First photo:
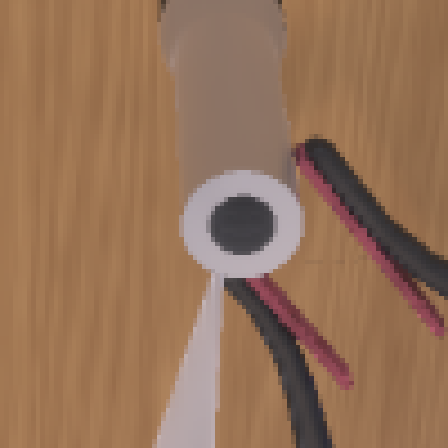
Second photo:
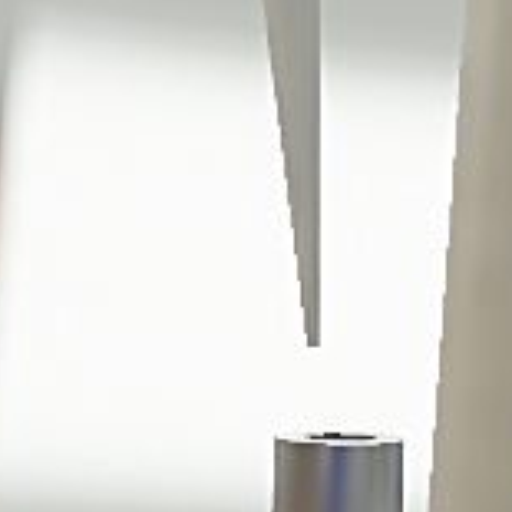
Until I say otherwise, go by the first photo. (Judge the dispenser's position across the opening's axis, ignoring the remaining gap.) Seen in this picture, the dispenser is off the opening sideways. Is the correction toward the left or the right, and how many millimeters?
Toward the right, 4 mm
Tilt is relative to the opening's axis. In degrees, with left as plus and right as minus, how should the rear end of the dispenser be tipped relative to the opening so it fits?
-8°
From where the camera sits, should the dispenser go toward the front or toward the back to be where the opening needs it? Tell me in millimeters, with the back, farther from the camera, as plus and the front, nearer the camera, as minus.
-1 mm
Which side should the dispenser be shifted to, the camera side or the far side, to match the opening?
The camera side, 1 mm.
